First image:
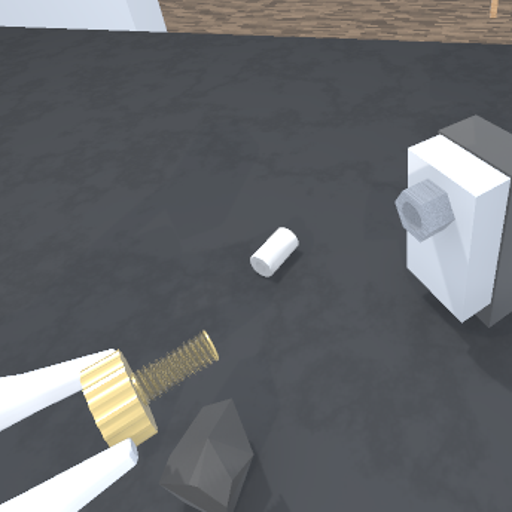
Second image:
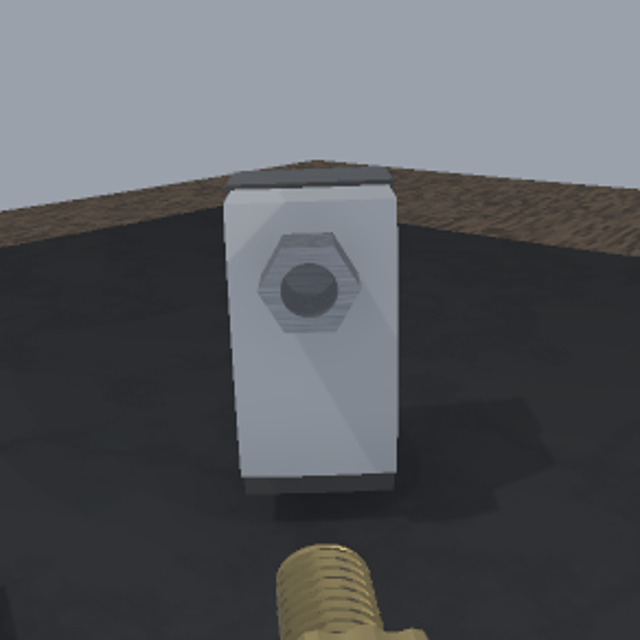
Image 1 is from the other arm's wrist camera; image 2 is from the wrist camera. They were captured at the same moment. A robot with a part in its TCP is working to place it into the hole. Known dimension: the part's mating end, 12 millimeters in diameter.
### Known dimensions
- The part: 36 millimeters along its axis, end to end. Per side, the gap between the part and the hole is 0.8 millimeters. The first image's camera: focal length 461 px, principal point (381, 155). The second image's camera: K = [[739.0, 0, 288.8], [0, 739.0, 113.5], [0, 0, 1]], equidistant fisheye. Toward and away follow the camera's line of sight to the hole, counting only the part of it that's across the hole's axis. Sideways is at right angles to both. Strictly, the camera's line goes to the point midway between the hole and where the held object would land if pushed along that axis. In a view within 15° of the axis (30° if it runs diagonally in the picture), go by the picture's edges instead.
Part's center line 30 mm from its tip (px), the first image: (120, 400)
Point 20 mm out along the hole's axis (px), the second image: (309, 320)
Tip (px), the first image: (211, 344)
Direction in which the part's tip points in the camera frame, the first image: [0.77, -0.38, 0.52]
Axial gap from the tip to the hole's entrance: 90 mm
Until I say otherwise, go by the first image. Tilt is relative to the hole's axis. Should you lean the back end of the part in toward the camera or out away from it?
away
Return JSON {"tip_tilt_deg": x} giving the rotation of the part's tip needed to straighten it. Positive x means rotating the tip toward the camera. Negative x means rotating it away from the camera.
{"tip_tilt_deg": 3}
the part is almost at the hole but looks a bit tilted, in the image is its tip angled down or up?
its tip is angled up.
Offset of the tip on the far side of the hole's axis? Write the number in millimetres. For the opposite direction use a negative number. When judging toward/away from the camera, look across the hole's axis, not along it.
7
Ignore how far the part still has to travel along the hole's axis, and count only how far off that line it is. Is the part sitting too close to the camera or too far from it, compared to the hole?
Too far
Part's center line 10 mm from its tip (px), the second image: (330, 628)
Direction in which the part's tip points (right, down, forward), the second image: [-0.06, -0.07, 1.00]
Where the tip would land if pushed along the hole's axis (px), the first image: (413, 236)
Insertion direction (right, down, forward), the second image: [0.03, -0.07, 1.00]
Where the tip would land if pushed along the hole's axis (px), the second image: (316, 331)
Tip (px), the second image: (322, 576)
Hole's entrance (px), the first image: (411, 216)
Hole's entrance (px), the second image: (309, 290)
